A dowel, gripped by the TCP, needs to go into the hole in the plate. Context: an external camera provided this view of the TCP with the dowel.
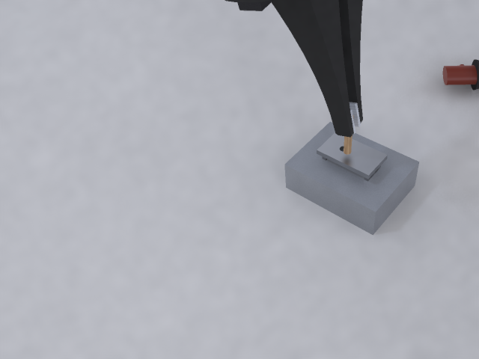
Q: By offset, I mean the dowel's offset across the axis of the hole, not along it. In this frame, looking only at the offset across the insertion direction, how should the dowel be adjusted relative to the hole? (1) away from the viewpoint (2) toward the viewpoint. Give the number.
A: 1
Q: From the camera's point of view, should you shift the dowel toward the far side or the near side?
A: The far side
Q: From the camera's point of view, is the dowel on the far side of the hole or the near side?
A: The near side
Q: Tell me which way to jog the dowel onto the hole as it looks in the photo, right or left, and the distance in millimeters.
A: Left, 2.6 millimeters
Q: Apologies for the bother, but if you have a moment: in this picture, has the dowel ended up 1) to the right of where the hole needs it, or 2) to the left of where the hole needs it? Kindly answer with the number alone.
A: 1
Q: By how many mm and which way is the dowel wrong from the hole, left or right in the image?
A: 2.6 mm right
